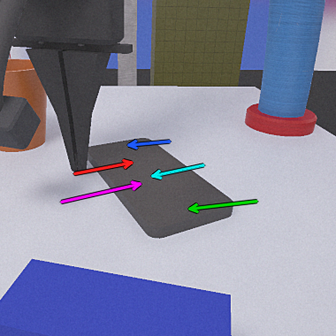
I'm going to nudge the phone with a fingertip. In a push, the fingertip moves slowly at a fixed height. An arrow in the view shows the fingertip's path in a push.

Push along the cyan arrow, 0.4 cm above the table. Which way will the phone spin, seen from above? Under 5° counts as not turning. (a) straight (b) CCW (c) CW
a
